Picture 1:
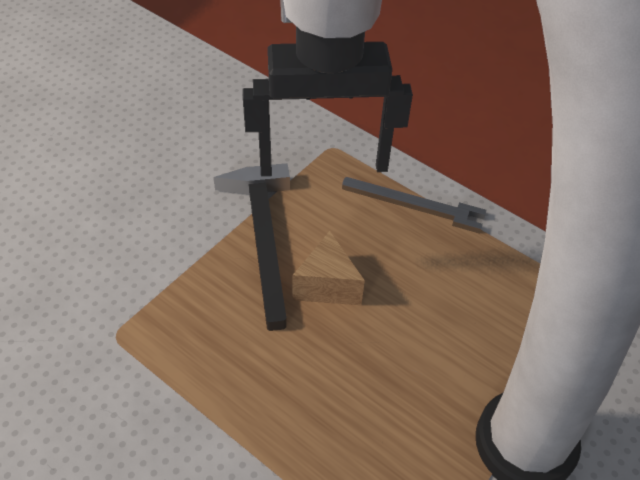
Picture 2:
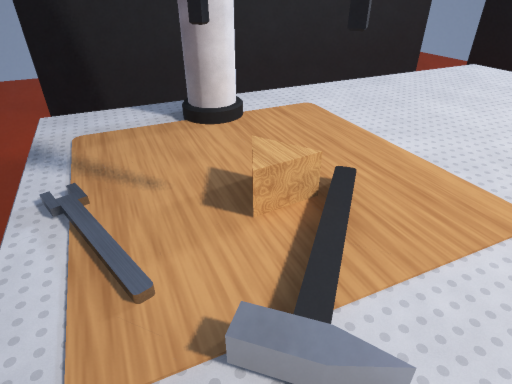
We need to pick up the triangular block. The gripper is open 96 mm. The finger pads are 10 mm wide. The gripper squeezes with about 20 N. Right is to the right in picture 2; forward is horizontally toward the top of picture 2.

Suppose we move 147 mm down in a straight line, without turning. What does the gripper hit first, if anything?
The hammer
